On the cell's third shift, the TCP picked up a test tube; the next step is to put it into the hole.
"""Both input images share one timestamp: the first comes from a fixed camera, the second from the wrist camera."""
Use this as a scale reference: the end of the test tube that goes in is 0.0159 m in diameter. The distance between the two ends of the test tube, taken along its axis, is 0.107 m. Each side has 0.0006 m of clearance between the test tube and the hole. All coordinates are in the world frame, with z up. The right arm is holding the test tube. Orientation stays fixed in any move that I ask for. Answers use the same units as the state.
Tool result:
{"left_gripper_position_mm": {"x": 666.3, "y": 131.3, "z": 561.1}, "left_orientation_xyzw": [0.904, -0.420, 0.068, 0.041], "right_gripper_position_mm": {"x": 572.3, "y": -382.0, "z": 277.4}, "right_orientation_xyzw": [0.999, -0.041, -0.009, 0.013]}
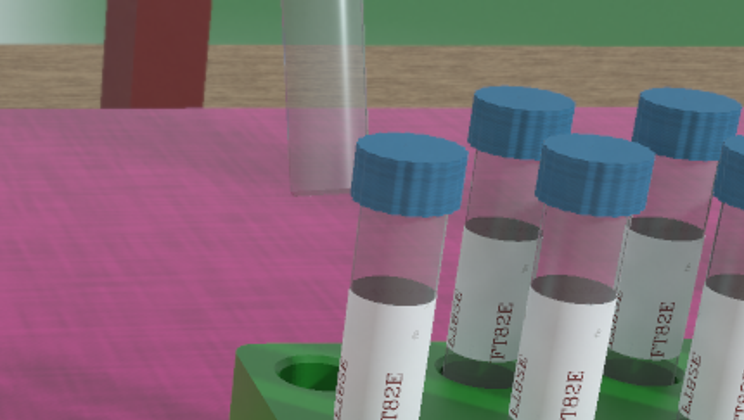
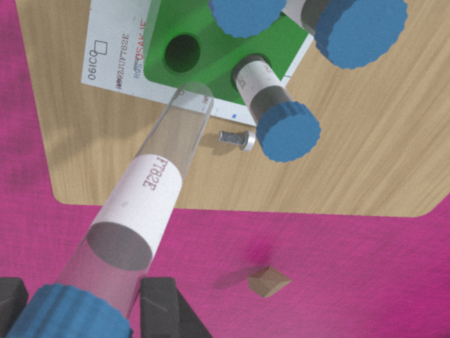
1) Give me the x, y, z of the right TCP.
{"x": 572.3, "y": -382.0, "z": 277.4}
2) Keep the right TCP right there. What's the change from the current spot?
{"x": 0.0, "y": 0.0, "z": 0.0}
